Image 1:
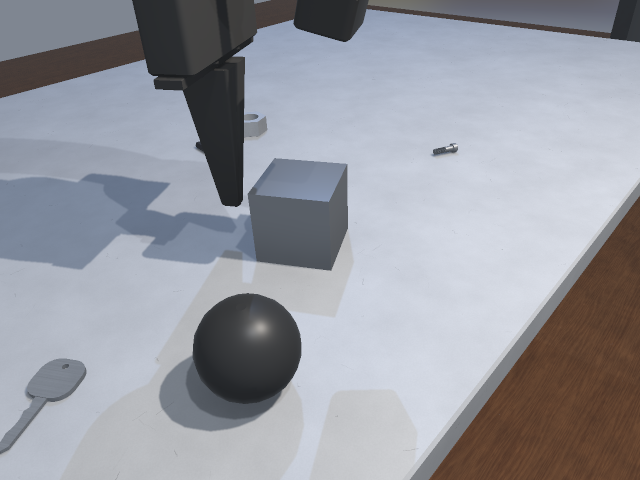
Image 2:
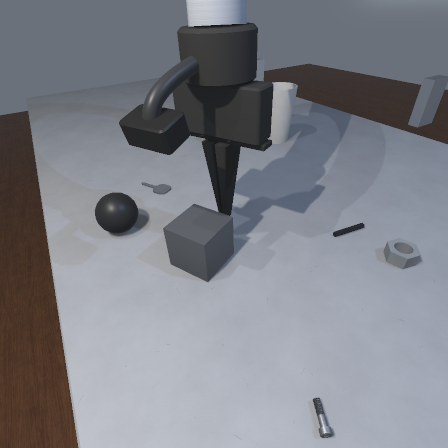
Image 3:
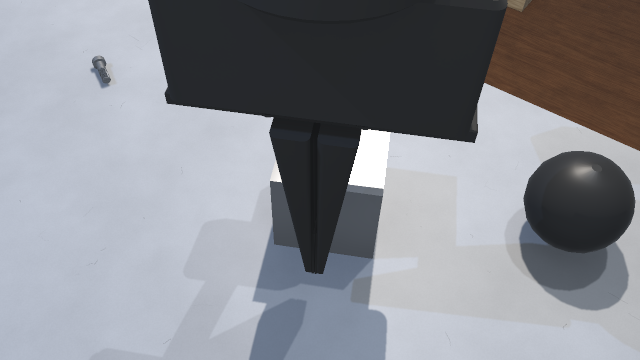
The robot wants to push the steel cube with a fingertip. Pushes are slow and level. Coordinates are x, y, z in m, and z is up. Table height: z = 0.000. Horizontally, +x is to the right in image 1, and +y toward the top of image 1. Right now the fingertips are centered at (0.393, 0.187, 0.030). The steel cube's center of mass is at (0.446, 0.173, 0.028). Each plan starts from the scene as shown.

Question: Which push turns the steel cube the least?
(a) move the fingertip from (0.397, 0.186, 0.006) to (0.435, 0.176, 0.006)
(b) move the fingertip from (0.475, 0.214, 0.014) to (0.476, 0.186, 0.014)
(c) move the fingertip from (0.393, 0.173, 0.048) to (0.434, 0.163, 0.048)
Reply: (a)

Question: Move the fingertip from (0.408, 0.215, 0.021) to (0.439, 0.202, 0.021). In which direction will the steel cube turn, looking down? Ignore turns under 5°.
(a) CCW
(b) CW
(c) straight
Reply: b

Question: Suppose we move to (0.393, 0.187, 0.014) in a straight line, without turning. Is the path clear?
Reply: Yes.

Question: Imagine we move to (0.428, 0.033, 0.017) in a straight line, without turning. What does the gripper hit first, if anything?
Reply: The steel cube

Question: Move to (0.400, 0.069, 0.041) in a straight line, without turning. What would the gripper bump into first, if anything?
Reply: Nothing

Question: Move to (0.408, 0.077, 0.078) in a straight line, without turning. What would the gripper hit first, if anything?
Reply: Nothing

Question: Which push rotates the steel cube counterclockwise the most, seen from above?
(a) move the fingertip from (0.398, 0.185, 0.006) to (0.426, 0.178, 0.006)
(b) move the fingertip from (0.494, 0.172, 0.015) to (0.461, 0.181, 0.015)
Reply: (b)
